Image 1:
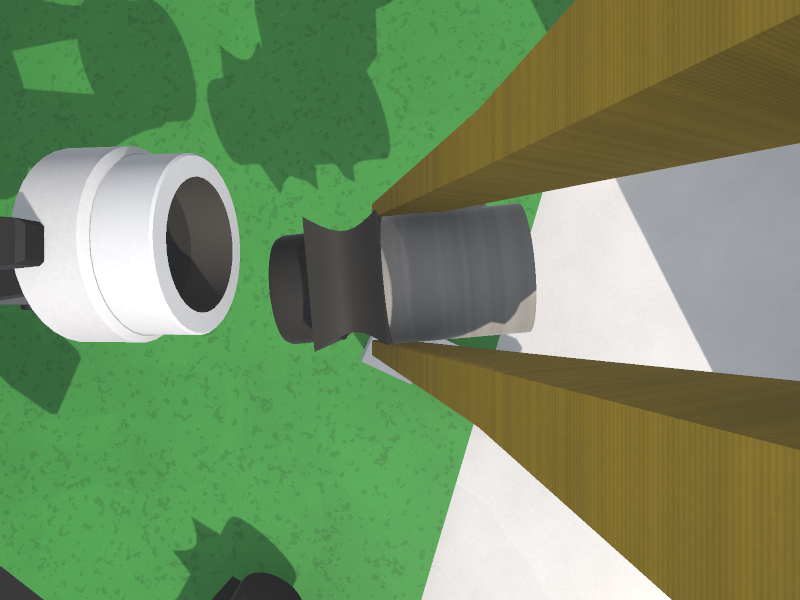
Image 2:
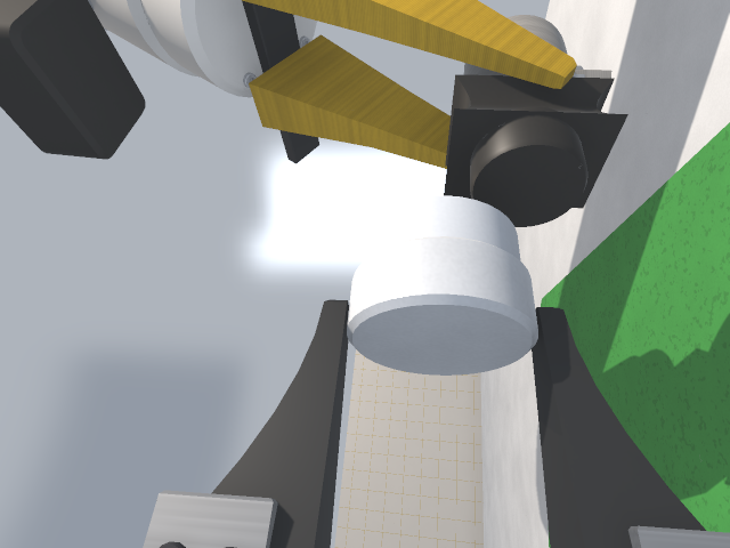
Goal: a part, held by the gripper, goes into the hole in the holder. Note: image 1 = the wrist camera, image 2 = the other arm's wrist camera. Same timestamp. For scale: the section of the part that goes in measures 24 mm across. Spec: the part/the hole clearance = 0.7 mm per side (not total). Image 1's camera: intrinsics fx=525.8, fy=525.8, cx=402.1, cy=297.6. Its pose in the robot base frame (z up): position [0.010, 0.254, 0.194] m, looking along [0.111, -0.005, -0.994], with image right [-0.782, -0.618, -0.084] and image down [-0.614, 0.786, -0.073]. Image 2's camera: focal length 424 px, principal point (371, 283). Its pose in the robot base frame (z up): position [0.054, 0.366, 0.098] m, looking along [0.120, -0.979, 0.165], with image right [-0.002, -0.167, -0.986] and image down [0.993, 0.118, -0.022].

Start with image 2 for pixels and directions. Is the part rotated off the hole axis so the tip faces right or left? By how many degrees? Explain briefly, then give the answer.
Tip at (527, 190)
30 mm back along its center line: (518, 111)
If it were straight, that would be at (513, 101)
The difference has a component of 4.5 px right
At about 4.2 px/mm, that's 4.5 / 4.2 = 1.1 mm
Its tail end leans asin(1.1 / 30) = 2° that way, so its tip points left
=> 2° left
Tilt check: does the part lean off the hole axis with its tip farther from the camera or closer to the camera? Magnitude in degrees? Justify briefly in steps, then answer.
Tip at (527, 190)
30 mm back along its center line: (518, 111)
If it were straight, that would be at (513, 101)
The difference has a component of 10.2 px farther from the camera
At about 3.36 px/mm, that's 10.2 / 3.36 = 3.0 mm
Its tail end leans asin(3.0 / 30) = 6° that way, so its tip points closer to the camera
=> 6° closer
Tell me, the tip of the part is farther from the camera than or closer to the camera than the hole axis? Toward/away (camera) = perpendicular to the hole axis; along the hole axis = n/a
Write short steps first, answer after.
Image 2: tip at (527, 190), hole at (438, 246)
Image 1: tip at (285, 290), hole at (203, 245)
Let g be the gap along the axis, d the offset away from image 2's camera, and s the offset to the right in image 2
s ≈ 19.6 mm
In image 2 it looks 11.7 mm out along the axis: 0.81 g - 0.58 d + 0.07 s = 11.7
In image 1 it looks 10.1 mm across the axis (down is positive): -0.95 d + 0.31 s = 10.1
Solving: g = 9.7 mm, d = -4.2 mm
=> Closer
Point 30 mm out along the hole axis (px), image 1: (360, 243)
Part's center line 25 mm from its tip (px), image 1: (397, 279)
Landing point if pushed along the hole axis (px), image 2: (532, 225)
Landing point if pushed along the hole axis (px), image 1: (243, 290)
